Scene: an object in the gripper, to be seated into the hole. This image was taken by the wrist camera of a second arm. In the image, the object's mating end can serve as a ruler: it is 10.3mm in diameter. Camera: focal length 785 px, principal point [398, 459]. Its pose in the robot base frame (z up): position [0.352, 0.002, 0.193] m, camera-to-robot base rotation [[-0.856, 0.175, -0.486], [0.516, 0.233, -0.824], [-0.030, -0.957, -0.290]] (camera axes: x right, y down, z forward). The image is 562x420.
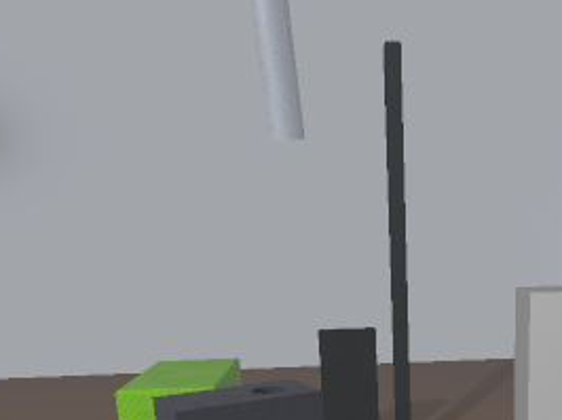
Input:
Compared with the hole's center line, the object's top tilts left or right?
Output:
left

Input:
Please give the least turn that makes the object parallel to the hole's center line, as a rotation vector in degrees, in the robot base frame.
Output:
[5, -6, 0]

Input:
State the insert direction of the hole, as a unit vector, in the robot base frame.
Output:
[0.00, 0.00, -1.00]

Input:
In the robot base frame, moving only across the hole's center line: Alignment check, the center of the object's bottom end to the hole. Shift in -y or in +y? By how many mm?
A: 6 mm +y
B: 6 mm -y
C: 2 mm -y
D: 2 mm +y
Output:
A

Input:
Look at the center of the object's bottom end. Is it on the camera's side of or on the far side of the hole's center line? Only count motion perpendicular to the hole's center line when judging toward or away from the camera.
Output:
far side

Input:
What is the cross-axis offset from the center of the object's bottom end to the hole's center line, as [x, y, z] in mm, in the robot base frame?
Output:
[13.9, 5.5, 0.0]

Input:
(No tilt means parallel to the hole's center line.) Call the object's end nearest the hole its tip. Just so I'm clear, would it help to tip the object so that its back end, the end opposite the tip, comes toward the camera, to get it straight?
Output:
No

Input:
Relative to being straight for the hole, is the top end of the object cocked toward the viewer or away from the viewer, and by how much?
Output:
Toward the viewer, 7°

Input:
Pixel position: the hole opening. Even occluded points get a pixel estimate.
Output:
[269, 390]

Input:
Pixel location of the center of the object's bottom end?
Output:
[287, 140]

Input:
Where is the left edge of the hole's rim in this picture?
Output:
[250, 391]

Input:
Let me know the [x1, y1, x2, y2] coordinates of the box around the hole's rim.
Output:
[250, 386, 287, 394]

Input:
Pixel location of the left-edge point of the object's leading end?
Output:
[269, 141]

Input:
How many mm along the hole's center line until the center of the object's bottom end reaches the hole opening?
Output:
71 mm

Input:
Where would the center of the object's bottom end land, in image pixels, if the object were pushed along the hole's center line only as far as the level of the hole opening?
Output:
[303, 381]

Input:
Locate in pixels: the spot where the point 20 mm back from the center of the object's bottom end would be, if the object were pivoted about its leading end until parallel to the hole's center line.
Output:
[282, 64]
